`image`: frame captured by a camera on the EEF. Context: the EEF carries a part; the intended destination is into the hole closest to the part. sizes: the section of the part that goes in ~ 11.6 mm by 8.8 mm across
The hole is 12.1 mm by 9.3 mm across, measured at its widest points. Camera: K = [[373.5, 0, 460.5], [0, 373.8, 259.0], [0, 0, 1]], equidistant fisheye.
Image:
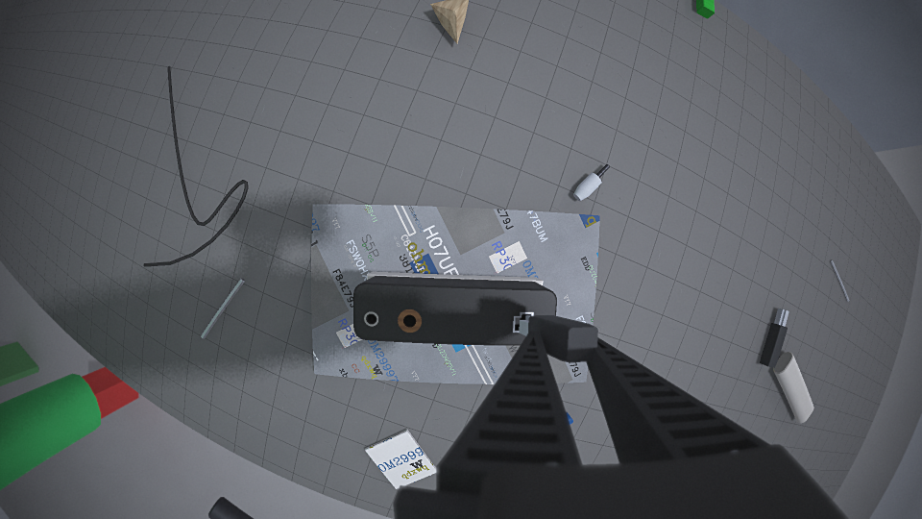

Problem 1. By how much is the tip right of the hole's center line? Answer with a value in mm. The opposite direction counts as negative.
0
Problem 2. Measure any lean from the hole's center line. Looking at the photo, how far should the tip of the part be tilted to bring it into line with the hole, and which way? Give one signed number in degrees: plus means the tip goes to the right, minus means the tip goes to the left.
9°
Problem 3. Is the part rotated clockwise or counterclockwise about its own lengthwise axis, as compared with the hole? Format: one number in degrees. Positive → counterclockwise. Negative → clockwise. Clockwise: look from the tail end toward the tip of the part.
0
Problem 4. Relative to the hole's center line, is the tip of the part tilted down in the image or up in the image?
Down
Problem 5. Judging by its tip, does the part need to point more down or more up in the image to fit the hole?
up
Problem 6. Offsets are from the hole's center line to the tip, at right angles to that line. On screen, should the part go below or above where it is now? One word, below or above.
below
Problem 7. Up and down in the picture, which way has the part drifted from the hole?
Up
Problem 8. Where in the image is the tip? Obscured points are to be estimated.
(529,326)
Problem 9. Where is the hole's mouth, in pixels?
(526,324)
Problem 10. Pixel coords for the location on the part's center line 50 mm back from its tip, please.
(576,342)
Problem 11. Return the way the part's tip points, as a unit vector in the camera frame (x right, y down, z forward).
[-0.19, 0.04, 0.98]
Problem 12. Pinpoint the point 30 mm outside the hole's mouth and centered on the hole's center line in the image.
(539,339)
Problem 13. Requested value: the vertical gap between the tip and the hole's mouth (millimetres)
8 mm
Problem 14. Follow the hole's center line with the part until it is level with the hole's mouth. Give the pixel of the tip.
(526,322)
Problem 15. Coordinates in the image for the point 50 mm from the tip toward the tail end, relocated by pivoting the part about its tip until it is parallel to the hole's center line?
(556,356)
